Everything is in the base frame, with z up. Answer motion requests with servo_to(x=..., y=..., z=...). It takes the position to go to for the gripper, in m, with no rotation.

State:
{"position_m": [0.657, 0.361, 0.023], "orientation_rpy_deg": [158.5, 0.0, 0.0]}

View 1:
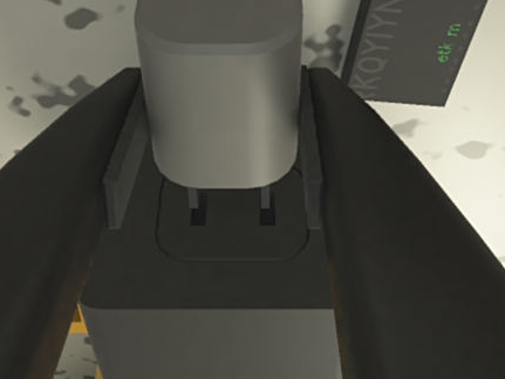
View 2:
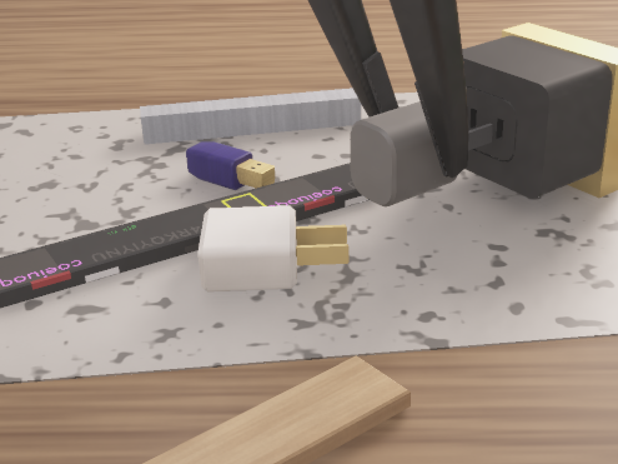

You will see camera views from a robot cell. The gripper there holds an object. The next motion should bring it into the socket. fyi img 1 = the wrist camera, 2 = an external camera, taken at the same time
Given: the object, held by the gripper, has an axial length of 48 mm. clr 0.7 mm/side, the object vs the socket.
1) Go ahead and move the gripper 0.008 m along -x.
servo_to(x=0.649, y=0.361, z=0.023)
